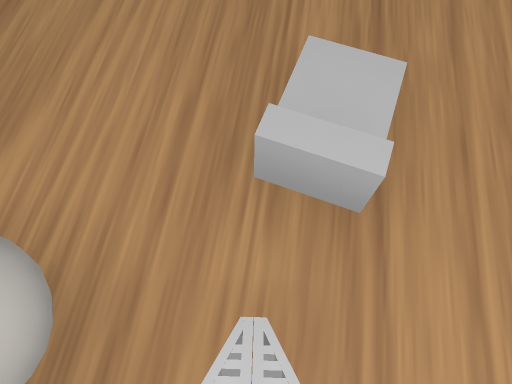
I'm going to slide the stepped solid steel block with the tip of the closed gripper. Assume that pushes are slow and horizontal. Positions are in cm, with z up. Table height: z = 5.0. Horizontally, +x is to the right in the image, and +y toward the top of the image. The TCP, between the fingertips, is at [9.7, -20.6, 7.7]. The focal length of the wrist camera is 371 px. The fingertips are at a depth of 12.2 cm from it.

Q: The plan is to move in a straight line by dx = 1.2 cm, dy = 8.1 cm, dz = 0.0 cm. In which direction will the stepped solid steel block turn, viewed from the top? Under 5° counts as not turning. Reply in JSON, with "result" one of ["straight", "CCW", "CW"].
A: {"result": "CW"}

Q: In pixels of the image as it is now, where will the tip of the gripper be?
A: [282, 129]

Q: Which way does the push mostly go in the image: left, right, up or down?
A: up

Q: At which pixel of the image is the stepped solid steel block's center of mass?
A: [330, 123]
